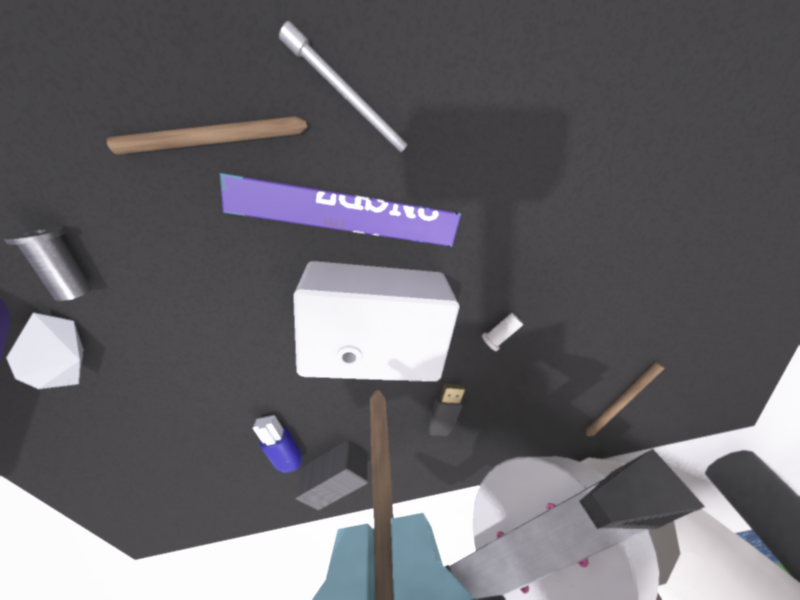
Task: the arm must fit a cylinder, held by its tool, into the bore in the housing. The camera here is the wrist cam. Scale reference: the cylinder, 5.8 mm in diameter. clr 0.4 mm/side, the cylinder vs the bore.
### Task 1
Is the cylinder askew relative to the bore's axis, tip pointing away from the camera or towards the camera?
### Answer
towards

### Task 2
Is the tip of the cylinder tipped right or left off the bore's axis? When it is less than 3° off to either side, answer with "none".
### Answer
none

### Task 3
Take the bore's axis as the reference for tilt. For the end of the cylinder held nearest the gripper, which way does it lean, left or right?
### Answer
right

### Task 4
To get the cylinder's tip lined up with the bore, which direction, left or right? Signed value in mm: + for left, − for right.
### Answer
12.1

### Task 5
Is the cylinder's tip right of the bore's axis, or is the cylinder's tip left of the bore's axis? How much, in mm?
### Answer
right, 12.1 mm
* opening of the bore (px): (349, 358)
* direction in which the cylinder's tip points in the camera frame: [-0.10, -0.58, 0.81]
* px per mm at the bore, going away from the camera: 1.7
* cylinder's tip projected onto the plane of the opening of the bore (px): (376, 358)
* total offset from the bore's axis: 12.1 mm
